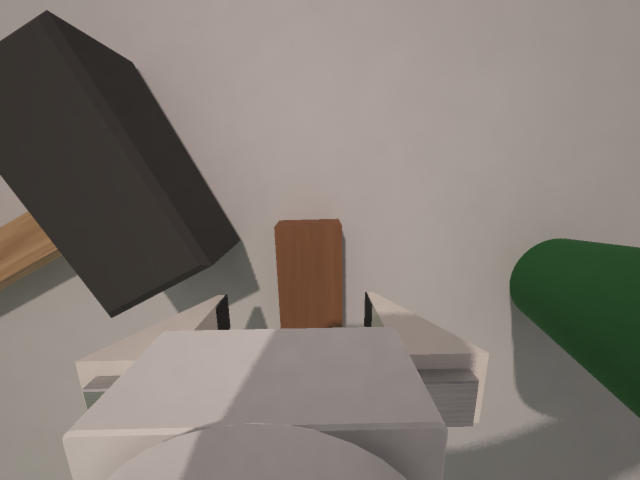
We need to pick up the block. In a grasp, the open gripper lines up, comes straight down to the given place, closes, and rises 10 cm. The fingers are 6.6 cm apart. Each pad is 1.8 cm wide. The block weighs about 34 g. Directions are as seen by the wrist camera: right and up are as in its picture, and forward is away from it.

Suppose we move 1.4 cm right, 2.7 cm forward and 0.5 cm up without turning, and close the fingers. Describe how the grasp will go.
It's held firmly, and lifts cleanly.
